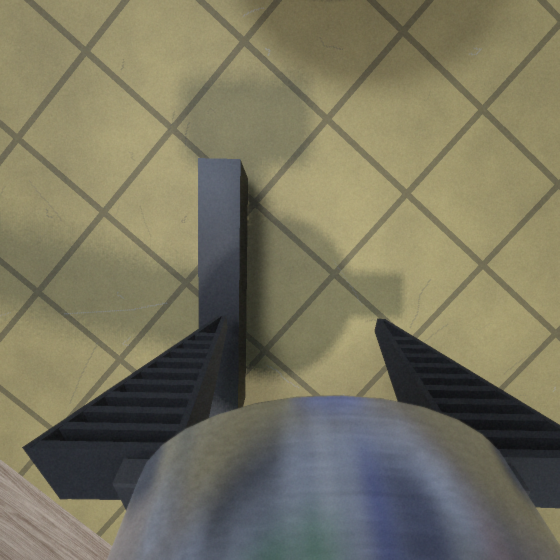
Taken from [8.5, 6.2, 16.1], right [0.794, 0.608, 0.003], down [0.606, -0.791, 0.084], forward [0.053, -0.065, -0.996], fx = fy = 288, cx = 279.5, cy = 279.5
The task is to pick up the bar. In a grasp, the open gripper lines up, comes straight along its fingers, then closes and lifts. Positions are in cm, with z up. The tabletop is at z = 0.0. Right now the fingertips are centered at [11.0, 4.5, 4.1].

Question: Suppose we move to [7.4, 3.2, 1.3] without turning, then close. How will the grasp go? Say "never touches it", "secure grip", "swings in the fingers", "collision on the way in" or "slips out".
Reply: secure grip
